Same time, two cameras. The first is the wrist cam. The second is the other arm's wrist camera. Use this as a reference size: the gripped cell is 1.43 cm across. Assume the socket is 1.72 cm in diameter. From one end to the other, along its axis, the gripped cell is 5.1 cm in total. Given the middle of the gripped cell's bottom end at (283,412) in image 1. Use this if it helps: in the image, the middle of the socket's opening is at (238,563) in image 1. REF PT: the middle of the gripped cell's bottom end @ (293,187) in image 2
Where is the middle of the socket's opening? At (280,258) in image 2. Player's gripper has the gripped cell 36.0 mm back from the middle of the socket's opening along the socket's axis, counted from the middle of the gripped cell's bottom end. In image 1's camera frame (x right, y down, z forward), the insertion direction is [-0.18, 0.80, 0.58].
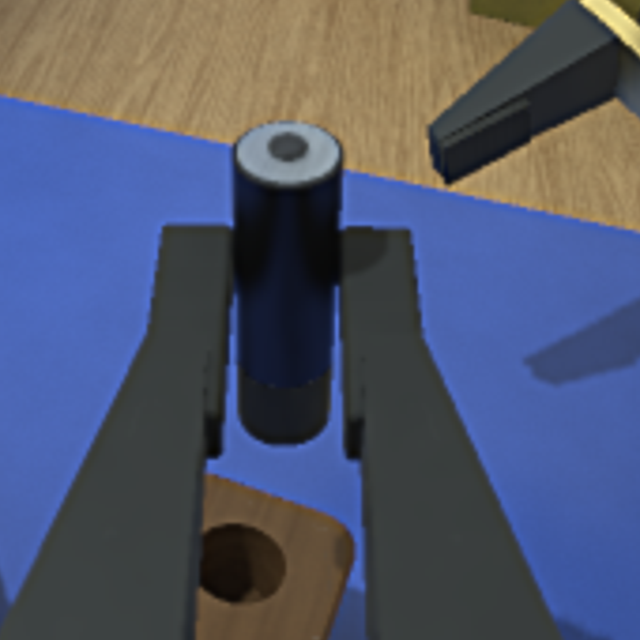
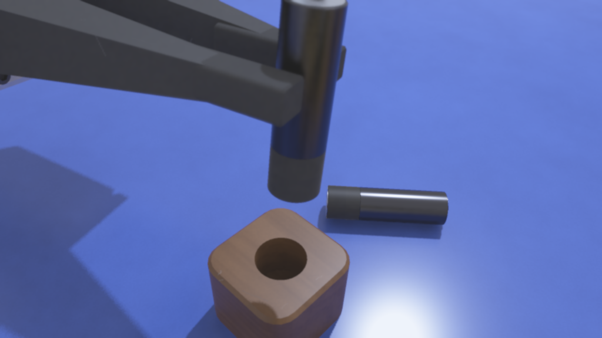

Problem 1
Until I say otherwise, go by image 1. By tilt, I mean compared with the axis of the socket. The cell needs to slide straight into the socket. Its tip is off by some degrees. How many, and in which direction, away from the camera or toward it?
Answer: 2 degrees, away from the camera.

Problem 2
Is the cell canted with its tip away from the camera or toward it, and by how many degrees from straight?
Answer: Tip away from the camera, 2°

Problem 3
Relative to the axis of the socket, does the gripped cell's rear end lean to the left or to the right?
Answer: Left

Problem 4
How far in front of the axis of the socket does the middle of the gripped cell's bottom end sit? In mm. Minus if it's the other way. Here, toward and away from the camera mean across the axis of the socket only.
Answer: -5.2

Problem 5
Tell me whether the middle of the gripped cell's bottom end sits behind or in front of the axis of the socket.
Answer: Behind
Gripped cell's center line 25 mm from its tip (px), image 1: (285,295)
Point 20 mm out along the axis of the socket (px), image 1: (255,497)
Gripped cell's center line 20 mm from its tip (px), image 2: (301,122)
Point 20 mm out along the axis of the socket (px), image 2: (281,216)
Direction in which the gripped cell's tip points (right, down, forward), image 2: [-0.10, 0.83, 0.55]
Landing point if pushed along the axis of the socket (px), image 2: (291,268)
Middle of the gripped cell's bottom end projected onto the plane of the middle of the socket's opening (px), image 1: (249,541)

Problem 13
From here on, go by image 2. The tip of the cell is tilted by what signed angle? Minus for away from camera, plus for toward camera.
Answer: +8°

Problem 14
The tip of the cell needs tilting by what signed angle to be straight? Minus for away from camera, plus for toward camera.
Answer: -8°

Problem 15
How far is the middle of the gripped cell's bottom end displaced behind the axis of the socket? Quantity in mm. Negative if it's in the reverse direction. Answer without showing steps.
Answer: -3.9
